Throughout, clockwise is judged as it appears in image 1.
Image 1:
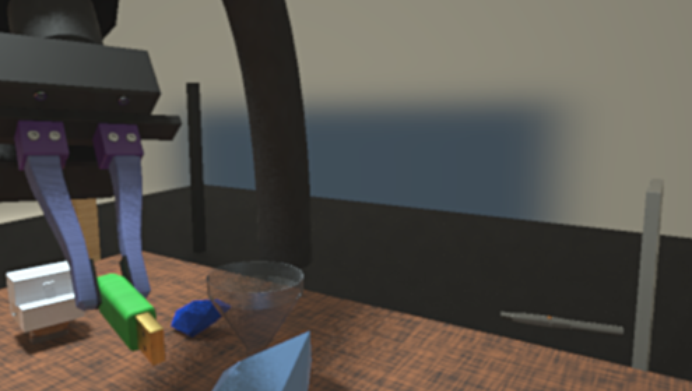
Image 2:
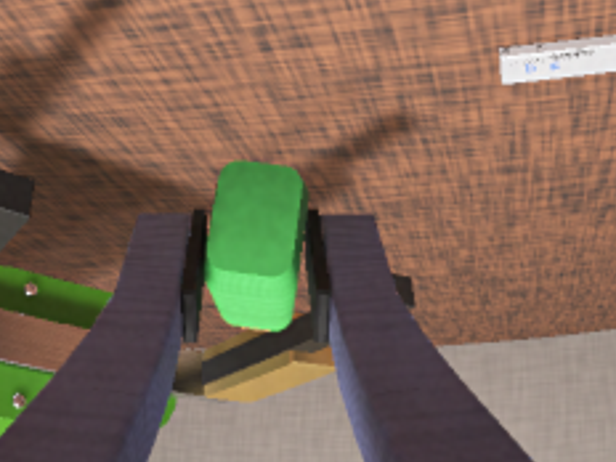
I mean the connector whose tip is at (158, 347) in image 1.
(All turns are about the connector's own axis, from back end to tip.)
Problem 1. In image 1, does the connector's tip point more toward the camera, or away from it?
toward

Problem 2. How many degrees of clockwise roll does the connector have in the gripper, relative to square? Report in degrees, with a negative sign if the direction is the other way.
-8.2
